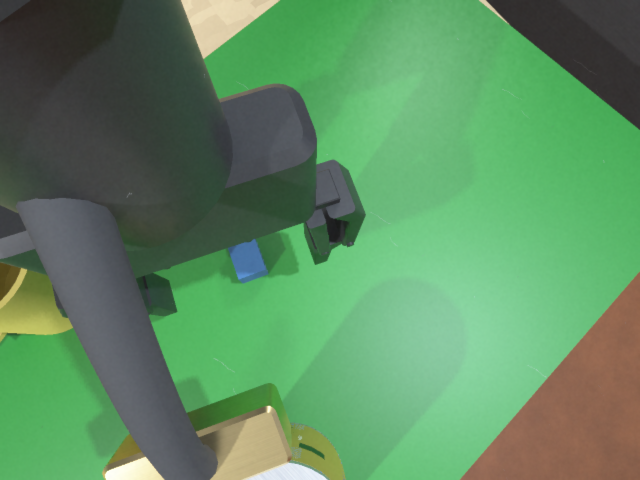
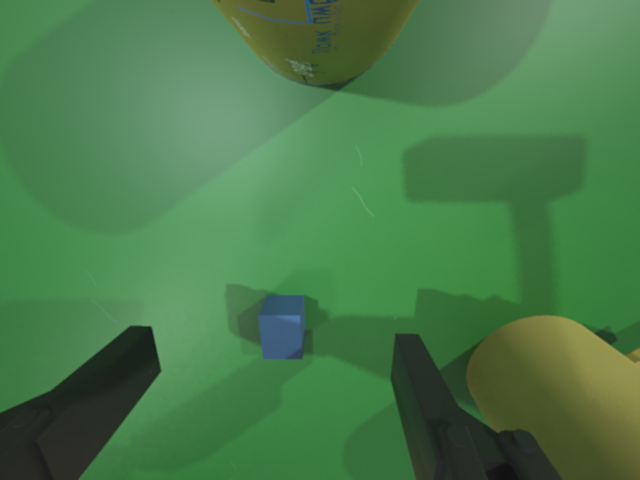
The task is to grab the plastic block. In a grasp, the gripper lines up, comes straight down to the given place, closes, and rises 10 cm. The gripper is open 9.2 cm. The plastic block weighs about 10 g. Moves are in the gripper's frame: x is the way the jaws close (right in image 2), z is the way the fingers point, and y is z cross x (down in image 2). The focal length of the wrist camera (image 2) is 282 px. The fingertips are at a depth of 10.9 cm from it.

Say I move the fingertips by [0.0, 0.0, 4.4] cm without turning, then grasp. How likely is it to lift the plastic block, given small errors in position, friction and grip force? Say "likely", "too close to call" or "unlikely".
likely

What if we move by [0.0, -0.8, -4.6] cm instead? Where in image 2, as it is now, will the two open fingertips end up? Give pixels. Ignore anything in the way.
[33, 457] and [438, 477]

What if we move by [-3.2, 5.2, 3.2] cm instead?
[150, 385] and [313, 391]
